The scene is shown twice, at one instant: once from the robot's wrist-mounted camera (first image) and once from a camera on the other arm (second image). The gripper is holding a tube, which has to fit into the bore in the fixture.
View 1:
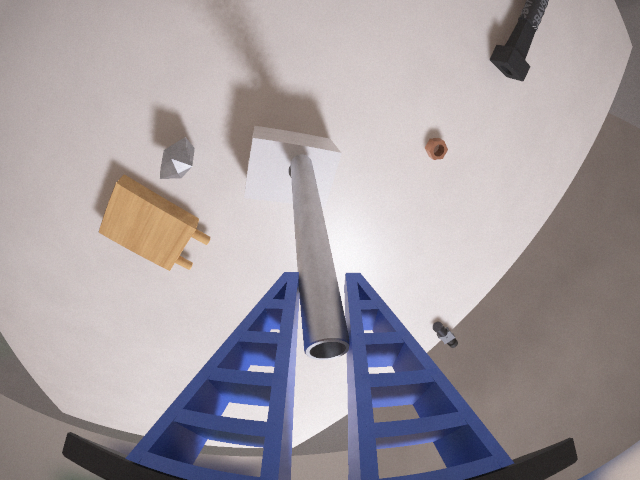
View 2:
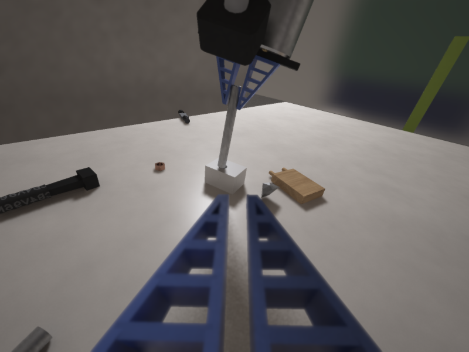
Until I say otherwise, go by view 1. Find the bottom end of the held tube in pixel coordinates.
[301, 164]
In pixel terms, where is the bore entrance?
[299, 170]
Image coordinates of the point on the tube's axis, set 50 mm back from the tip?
[310, 226]
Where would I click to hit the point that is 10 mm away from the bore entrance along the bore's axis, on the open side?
[302, 178]
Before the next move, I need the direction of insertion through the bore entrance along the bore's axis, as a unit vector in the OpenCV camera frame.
[-0.17, -0.60, 0.78]
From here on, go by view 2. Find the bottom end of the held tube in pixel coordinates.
[221, 165]
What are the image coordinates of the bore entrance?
[222, 166]
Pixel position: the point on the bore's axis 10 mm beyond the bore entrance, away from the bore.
[223, 159]
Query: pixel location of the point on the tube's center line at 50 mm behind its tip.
[228, 127]
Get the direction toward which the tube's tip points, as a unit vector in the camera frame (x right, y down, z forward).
[-0.19, 0.86, 0.47]
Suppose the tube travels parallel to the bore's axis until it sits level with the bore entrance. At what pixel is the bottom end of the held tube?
[221, 167]
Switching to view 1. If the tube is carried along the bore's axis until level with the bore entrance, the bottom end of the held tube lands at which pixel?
[300, 162]
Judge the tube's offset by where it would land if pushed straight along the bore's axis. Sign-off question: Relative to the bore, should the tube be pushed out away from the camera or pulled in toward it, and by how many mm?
Out away from the camera, 4 mm
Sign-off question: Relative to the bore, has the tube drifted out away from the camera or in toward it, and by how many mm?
In toward the camera, 4 mm
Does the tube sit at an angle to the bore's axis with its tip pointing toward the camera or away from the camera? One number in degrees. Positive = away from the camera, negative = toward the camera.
-2
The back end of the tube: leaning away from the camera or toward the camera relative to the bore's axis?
away
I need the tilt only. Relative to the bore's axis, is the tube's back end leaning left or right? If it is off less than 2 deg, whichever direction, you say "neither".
left
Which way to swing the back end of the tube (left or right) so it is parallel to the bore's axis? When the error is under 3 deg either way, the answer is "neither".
right
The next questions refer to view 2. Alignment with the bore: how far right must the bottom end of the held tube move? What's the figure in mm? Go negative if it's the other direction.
2
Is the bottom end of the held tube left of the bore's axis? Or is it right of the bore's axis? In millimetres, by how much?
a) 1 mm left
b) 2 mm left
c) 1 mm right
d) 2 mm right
b
